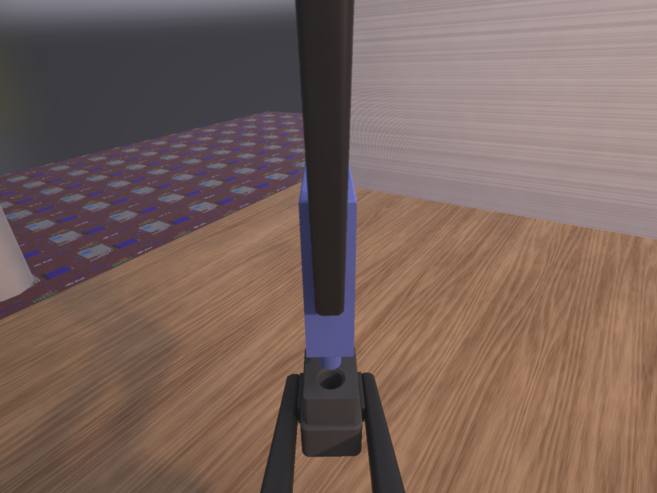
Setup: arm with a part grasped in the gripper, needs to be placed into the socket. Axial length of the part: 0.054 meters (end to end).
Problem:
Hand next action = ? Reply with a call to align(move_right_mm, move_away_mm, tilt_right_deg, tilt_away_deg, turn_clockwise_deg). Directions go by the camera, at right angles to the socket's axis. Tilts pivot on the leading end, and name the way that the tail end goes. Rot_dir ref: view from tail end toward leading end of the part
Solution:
align(0.0, 0.0, 0, 0, 0)

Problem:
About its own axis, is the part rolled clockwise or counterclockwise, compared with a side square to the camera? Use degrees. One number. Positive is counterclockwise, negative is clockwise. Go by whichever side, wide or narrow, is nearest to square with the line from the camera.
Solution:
0

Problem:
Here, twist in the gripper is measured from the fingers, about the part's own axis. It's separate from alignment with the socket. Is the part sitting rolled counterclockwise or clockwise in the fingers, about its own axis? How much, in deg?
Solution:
0 deg
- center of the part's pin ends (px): (329, 342)
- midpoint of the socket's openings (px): (330, 356)
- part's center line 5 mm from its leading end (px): (329, 330)
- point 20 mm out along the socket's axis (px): (329, 306)
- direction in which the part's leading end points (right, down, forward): [0.01, 0.89, 0.46]
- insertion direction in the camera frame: [0.01, 0.89, 0.46]
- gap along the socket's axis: 5.9 mm
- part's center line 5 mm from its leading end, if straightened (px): (329, 330)
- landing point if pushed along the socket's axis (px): (330, 356)
